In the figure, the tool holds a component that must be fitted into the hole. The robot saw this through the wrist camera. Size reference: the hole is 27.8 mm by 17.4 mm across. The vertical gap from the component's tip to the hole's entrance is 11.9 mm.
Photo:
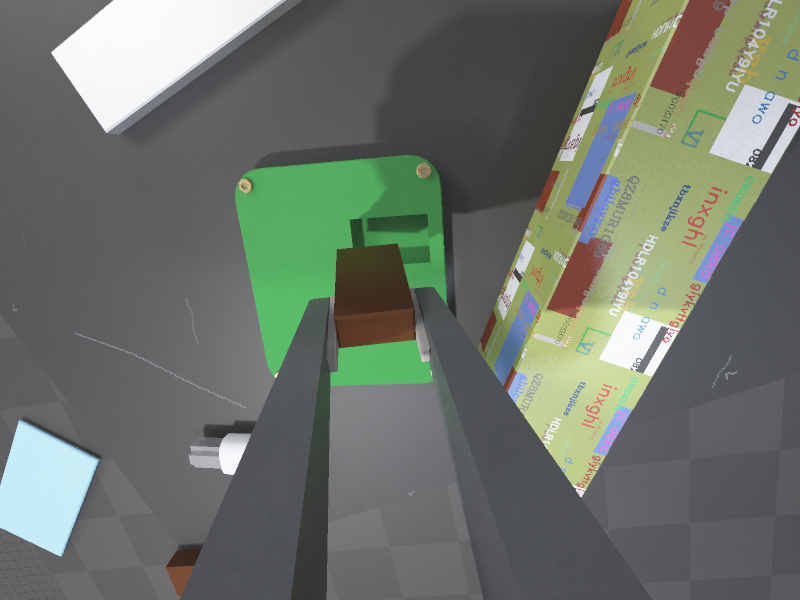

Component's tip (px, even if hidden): (368, 258)
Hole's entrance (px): (390, 241)
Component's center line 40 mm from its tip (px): (375, 326)
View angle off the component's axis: 26°
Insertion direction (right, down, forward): [0.09, -0.31, 0.95]
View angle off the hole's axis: 12°
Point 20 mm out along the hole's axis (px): (383, 252)
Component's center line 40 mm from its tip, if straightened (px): (342, 294)
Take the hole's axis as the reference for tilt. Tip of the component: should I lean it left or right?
Right.
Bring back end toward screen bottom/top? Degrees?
Toward screen top, 13°
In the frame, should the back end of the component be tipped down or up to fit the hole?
up
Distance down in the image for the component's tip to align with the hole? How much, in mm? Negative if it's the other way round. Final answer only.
-4
